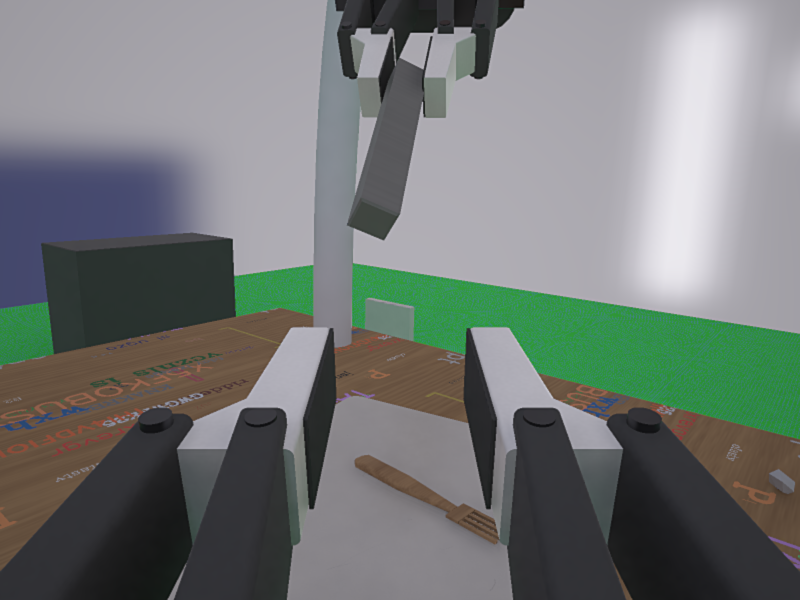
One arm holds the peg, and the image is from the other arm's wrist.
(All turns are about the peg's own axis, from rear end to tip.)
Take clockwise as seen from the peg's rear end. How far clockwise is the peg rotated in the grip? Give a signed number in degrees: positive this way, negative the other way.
-27.8
